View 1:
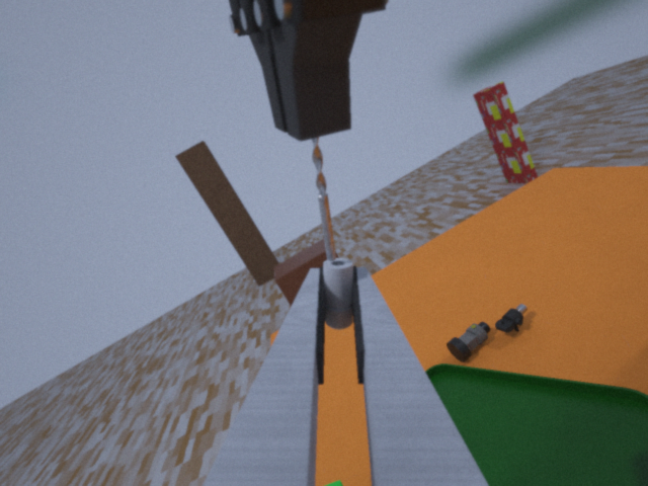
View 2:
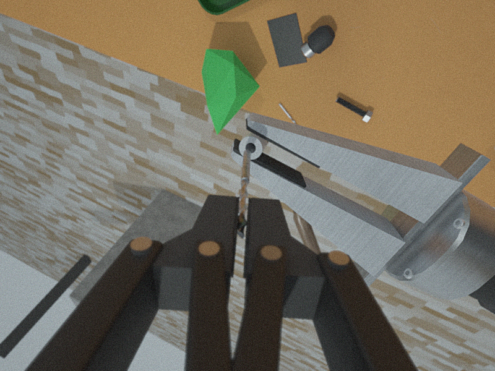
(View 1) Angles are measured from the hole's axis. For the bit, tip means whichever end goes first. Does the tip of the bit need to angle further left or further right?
Further left
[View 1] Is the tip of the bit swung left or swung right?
It's swung right.
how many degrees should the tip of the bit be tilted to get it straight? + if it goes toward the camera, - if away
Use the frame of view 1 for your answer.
+14°
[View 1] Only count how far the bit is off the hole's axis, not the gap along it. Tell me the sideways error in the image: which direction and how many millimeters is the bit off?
Left, 2.1 mm
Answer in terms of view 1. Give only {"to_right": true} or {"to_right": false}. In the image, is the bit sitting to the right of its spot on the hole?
{"to_right": false}
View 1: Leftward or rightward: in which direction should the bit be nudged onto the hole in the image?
Rightward
